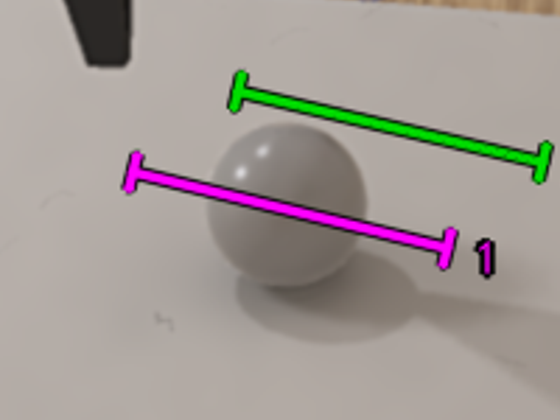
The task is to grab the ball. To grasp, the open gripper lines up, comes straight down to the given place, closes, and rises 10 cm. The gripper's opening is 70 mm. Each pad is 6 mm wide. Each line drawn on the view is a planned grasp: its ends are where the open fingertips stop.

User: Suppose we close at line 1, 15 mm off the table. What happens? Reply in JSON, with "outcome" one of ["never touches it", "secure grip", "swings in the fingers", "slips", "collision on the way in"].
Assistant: {"outcome": "secure grip"}
